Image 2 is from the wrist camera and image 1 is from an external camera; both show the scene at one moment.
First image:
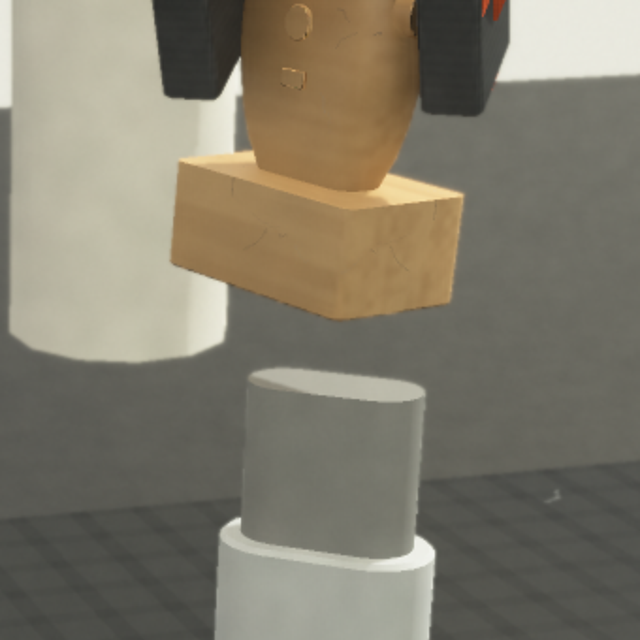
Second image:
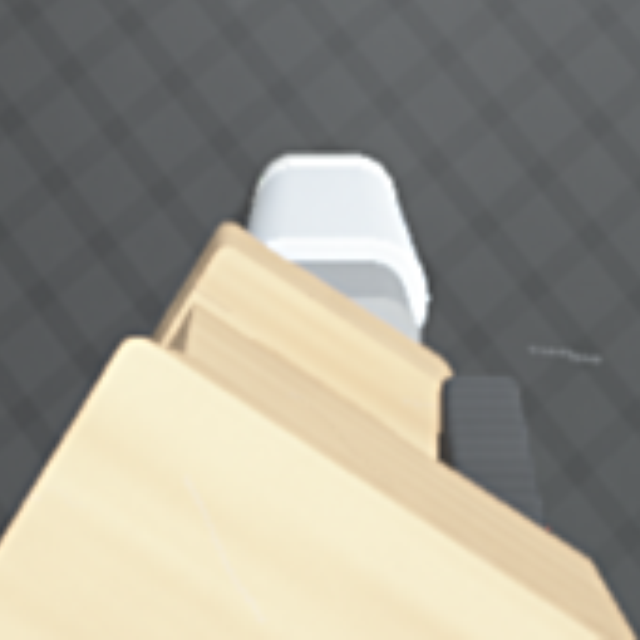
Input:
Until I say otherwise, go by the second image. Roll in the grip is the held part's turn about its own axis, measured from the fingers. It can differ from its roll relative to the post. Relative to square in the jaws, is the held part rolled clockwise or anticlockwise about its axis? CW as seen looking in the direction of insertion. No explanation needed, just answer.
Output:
Clockwise
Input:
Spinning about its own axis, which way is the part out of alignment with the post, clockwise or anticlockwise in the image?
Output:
It's out clockwise.
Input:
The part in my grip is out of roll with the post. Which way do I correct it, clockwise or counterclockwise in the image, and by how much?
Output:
Counterclockwise, by 32°.
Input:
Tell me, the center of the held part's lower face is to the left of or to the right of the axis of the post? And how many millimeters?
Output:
4.0 mm left
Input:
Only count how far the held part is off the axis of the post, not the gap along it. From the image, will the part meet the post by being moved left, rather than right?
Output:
No
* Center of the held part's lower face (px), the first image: (305, 283)
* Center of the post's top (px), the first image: (335, 384)
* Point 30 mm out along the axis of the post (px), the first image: (351, 113)
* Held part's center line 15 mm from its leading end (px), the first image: (320, 148)
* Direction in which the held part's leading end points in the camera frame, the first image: [-0.03, 0.94, 0.33]
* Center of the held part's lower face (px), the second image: (292, 368)
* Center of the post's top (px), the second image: (331, 341)
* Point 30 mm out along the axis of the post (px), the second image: (335, 442)
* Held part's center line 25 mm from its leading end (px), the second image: (303, 463)
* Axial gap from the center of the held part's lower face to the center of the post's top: 11.0 mm
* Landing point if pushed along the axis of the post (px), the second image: (294, 337)
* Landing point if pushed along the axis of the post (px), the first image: (300, 379)
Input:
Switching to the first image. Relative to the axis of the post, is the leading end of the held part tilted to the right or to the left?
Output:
Left
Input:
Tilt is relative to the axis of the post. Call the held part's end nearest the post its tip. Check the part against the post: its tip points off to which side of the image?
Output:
Left
